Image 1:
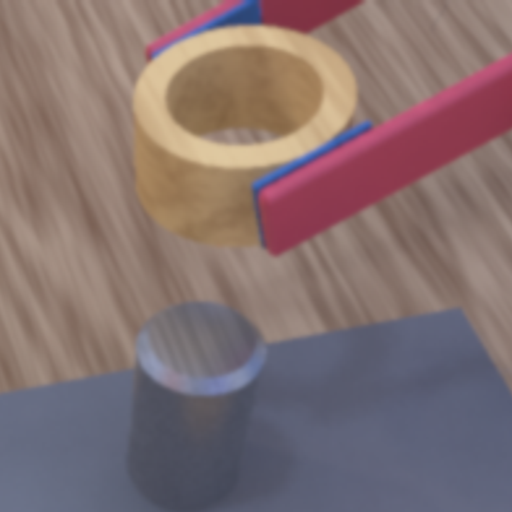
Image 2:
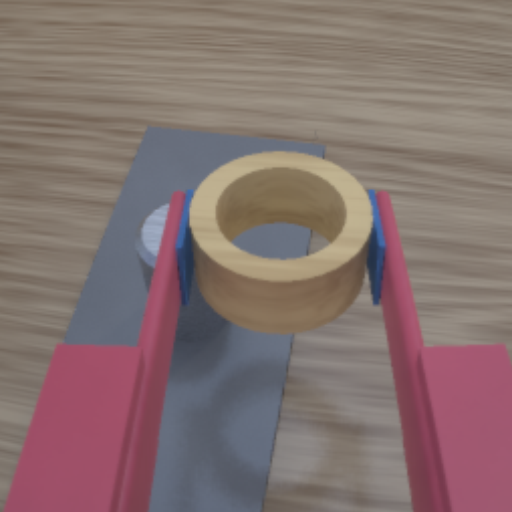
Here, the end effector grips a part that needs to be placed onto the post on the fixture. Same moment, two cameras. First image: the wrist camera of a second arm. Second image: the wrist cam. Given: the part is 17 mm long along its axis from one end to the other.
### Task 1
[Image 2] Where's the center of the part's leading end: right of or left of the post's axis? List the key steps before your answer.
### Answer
Leading end at (280, 266), post at (179, 230)
Gap along the axis ≈ 10.2 mm
Pushed straight on, it lands at (280, 292)
Its miss has a component of 94.9 px right
Scale that way ≈ 4.28 px/mm
Offset = 94.9 / 4.28 = 22.2 mm
=> right

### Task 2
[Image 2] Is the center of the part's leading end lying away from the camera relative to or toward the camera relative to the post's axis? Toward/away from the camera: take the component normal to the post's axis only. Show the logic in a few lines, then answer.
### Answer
Image 2: leading end at (280, 266), post at (179, 230)
Image 1: leading end at (238, 176), post at (202, 338)
Let g be the gap along the axis, d the offset away from image 2's camera, and s the offset to the right in image 2
s ≈ 22.2 mm
In image 2 it looks -11.2 mm out along the axis: 0.64 g + 0.76 d - 0.08 s = -11.2
In image 1 it looks 28.6 mm out along the axis: 0.71 g - 0.45 d + 0.54 s = 28.6
Solving: g = 10.1 mm, d = -20.9 mm
=> toward

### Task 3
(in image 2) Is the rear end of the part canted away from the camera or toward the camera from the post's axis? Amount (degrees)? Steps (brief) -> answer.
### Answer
If it were straight, the part would be seen about 36° from end-on
It's seen about 41° from end-on
Its rear end leans 41 - 36 = 5° away from the camera, so its leading end points toward the camera
=> away, 5 degrees
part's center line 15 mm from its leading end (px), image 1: (243, 102)
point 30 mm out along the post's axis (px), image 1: (223, 195)
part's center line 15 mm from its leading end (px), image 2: (280, 216)
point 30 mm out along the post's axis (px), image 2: (164, 140)
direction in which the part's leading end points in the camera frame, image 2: [-0.01, 0.72, 0.70]
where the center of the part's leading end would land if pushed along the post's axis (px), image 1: (231, 222)

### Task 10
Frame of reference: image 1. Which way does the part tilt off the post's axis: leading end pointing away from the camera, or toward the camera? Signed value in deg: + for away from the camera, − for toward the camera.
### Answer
2

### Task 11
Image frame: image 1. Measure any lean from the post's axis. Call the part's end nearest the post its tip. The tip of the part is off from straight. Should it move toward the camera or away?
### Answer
toward
